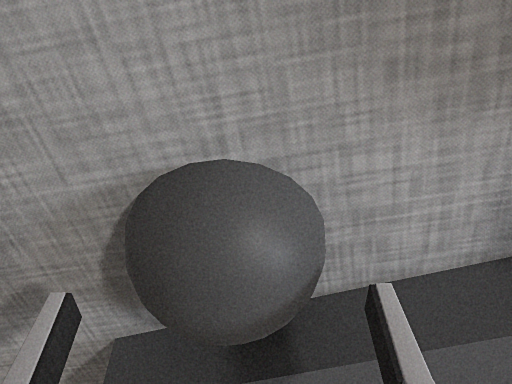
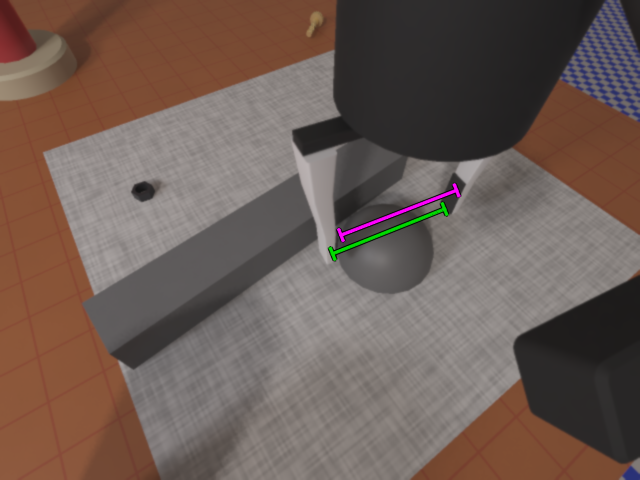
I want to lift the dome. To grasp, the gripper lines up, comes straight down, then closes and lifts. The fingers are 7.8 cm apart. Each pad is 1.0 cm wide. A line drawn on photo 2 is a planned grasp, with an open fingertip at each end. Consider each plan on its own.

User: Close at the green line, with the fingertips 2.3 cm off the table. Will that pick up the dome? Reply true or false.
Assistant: false

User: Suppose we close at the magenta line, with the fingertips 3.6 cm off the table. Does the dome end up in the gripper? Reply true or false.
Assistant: false
